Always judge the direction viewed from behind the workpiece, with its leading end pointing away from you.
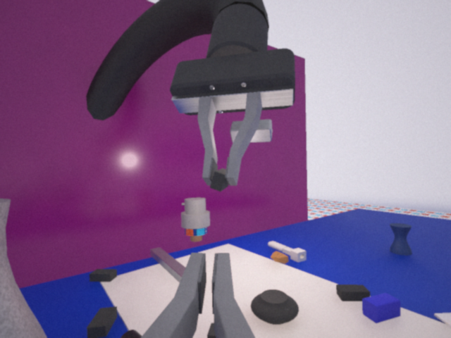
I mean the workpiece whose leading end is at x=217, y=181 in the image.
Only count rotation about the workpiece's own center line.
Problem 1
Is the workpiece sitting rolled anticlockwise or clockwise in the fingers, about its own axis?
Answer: anticlockwise
